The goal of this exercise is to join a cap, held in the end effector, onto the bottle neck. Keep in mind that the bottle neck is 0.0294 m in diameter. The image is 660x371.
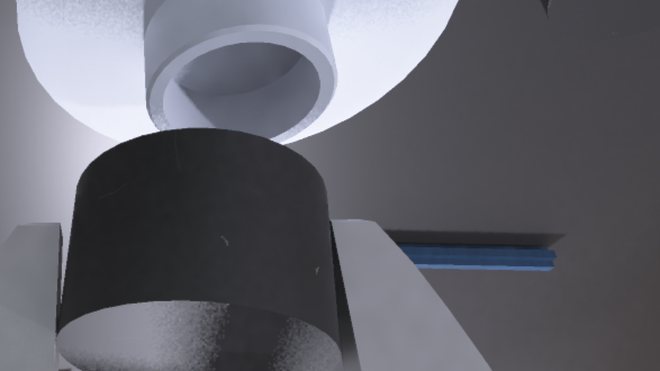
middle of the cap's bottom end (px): (198, 204)
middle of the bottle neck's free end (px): (240, 99)
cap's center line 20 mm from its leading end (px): (194, 334)
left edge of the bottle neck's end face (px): (150, 112)
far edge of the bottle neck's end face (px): (242, 152)
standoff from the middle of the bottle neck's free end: 18.3 mm
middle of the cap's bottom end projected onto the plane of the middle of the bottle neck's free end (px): (190, 105)

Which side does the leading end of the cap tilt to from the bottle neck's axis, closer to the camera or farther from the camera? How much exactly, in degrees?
farther, 1 deg

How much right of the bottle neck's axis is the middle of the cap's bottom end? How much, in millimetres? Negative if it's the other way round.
-7.7

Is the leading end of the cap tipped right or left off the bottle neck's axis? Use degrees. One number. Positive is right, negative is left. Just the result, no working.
+5

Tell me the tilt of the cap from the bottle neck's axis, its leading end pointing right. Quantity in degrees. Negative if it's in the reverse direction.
+5
